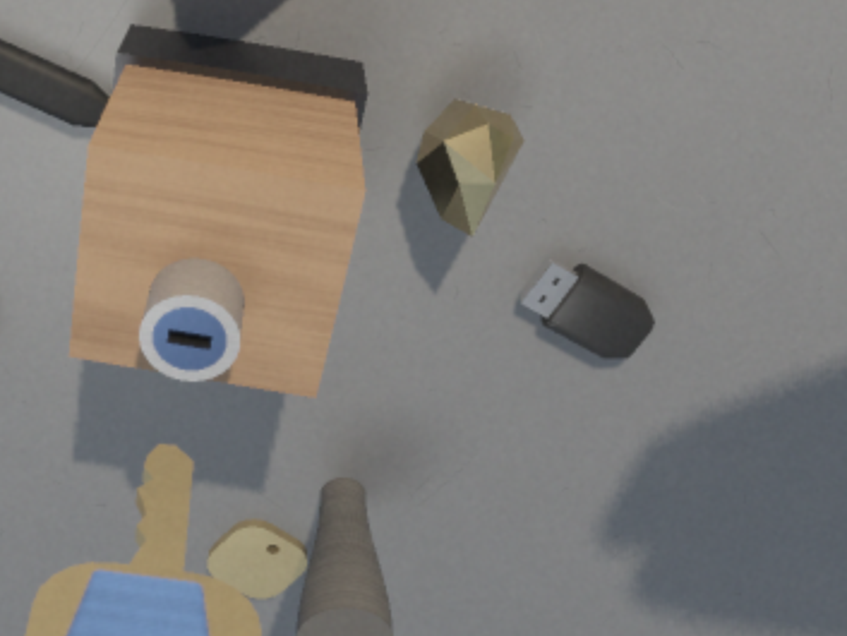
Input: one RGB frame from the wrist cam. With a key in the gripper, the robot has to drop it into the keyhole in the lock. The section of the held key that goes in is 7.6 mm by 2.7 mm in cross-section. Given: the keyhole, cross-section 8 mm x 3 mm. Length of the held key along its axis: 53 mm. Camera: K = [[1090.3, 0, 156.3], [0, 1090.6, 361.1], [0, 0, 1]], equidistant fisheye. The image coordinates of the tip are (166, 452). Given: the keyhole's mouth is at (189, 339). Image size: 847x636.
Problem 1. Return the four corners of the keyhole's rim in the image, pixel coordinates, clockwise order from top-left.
(168, 328), (212, 336), (210, 350), (166, 342)
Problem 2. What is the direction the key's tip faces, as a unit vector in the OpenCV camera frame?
[0.08, -0.55, 0.83]
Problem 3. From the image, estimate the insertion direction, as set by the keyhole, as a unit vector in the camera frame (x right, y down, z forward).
[0.12, -0.55, 0.82]
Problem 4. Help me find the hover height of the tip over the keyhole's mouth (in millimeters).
44.1
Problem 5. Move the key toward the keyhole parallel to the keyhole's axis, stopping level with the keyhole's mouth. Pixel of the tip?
(195, 295)
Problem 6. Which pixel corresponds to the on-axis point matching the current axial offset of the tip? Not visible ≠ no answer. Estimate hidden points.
(160, 499)
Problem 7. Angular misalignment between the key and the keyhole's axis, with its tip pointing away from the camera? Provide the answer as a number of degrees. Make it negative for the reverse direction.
1
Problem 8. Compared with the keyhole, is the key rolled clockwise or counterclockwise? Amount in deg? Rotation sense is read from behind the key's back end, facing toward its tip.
1° counterclockwise
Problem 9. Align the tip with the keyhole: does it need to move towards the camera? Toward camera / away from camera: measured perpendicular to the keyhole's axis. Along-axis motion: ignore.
no
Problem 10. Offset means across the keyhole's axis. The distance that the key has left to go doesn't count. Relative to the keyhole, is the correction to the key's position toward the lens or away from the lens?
Away from the lens
